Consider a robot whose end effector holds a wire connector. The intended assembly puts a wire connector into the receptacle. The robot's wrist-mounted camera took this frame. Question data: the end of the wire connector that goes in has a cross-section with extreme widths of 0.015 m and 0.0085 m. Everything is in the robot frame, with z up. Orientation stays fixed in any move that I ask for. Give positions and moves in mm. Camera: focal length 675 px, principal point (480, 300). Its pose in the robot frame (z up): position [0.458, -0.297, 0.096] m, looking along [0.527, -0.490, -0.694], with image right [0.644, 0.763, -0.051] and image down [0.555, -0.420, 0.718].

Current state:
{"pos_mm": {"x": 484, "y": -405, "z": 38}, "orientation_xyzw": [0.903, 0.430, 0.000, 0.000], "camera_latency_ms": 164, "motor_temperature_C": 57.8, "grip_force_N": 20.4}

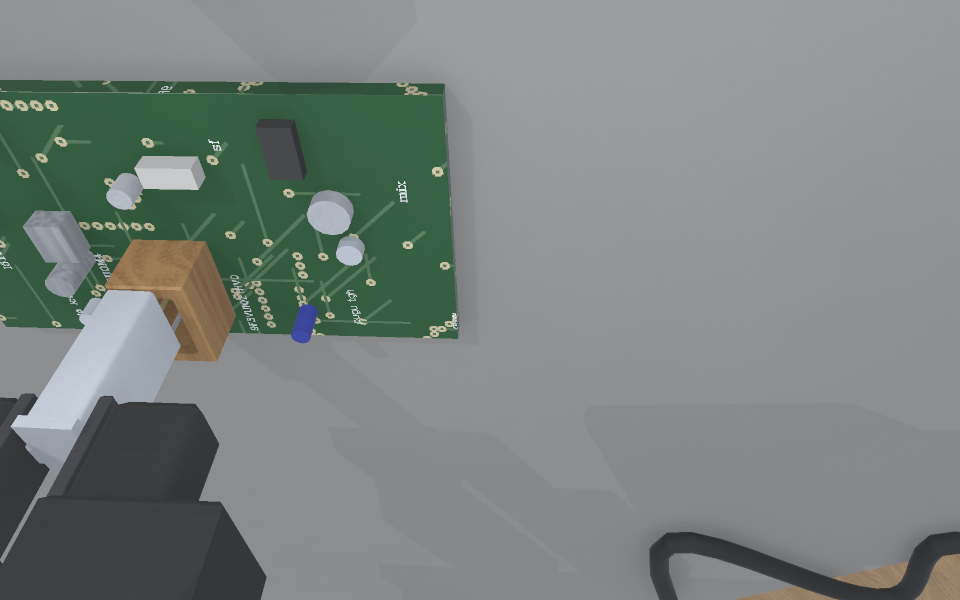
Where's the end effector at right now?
{"x": 484, "y": -405, "z": 38}

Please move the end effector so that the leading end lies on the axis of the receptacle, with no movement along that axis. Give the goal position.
{"x": 487, "y": -405, "z": 38}

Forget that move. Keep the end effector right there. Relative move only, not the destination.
{"x": 0, "y": 0, "z": 0}
